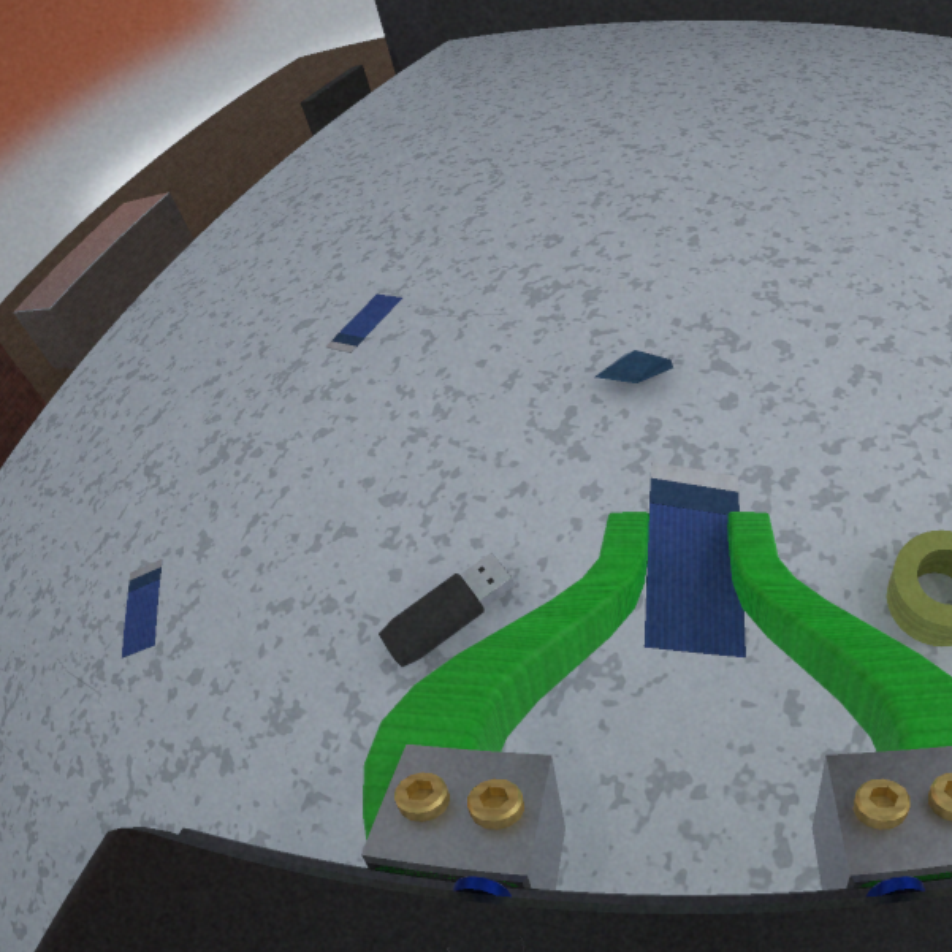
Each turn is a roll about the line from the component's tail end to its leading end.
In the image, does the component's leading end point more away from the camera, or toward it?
Away

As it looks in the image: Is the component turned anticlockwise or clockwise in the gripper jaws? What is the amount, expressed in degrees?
Clockwise, 15 degrees

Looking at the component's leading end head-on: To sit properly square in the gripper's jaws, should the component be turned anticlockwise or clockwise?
Clockwise
